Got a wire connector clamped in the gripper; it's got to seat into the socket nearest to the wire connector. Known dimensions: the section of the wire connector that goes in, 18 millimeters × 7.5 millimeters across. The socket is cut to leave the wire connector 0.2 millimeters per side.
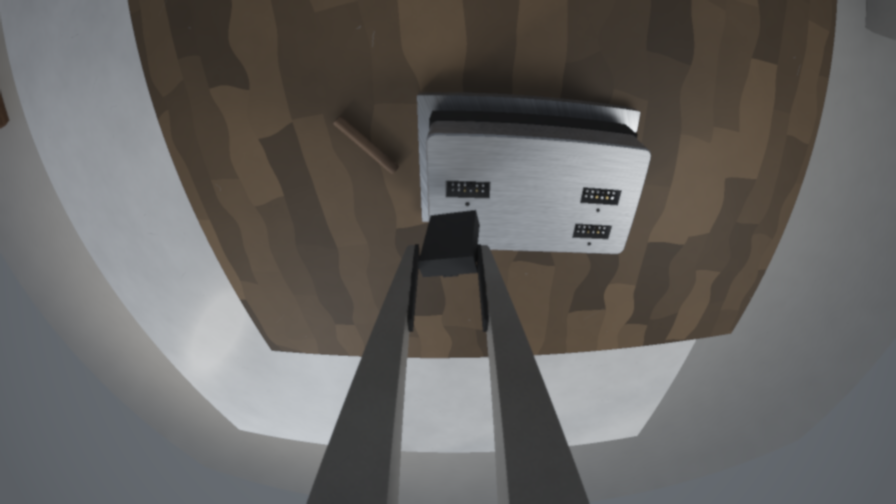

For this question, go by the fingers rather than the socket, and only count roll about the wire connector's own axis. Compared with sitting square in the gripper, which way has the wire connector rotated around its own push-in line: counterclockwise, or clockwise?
It has rotated counterclockwise, by 14 degrees.
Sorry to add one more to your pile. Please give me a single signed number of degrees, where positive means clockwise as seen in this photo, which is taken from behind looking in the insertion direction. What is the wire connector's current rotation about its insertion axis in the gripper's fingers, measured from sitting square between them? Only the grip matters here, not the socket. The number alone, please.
-14
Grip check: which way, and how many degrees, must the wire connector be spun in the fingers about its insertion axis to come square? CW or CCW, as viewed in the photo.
CW 14°
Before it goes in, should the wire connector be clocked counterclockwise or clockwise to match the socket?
clockwise
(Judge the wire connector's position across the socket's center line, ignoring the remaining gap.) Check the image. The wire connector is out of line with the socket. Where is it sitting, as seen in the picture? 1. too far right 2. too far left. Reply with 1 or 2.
2
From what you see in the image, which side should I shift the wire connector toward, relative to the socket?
The right
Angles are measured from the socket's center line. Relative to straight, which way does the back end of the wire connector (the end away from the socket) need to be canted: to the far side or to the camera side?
Camera side
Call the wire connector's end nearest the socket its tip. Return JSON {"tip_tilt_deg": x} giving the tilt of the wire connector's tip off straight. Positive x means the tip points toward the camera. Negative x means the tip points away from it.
{"tip_tilt_deg": 7}
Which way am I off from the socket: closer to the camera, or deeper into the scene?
Deeper into the scene.
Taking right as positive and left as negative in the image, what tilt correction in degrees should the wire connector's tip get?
-4°
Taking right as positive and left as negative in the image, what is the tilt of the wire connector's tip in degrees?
4°
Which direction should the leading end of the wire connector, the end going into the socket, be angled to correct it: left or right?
left
